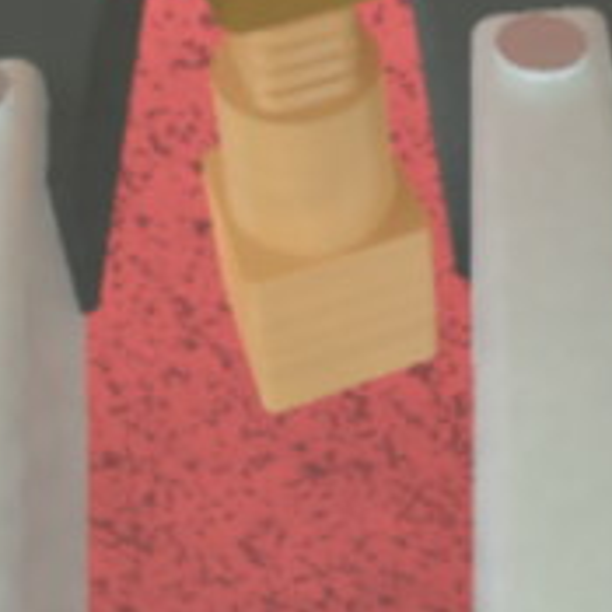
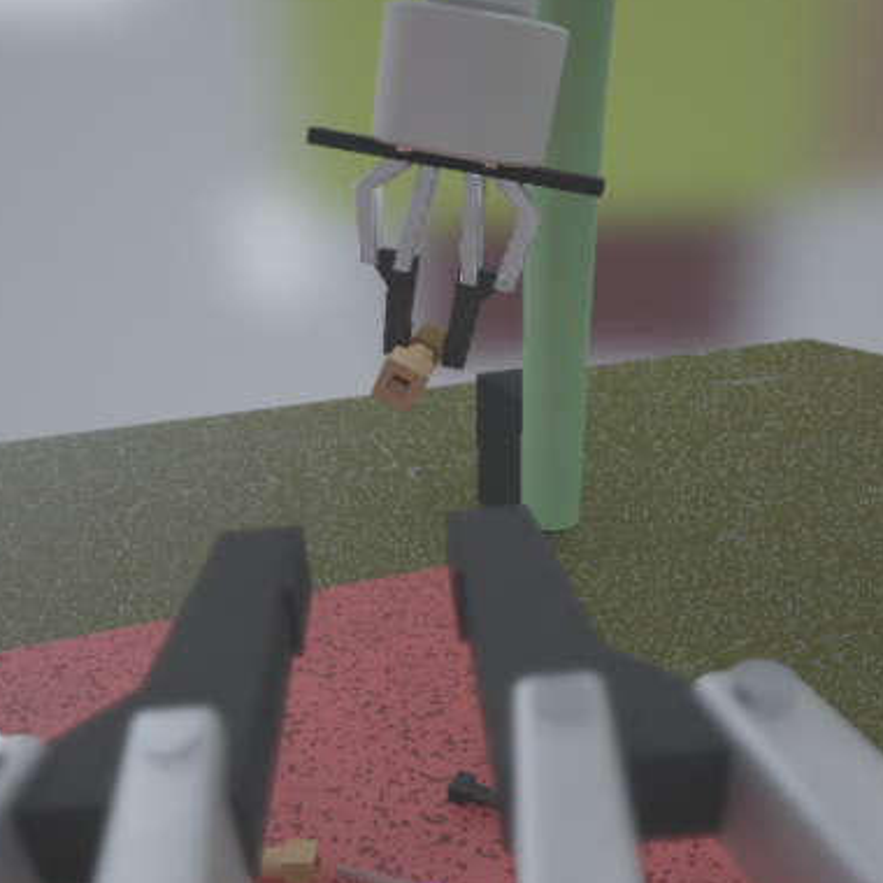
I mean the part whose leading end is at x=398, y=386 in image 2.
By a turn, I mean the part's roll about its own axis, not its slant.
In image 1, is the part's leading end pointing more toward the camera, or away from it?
away
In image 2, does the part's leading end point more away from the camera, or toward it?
toward
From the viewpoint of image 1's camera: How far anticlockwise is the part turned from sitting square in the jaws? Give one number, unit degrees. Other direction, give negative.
+16
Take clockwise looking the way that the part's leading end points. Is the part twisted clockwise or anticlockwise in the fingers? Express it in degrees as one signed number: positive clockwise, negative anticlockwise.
-16
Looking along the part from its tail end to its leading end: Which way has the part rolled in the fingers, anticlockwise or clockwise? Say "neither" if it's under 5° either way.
anticlockwise
